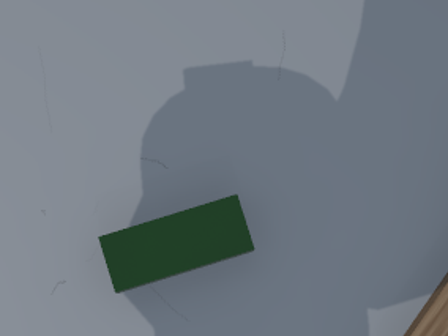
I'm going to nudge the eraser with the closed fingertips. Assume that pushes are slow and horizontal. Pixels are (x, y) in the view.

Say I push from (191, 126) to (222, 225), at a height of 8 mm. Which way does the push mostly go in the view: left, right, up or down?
down

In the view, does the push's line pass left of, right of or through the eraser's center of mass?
Right of it

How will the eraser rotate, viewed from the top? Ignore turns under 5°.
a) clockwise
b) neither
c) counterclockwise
a
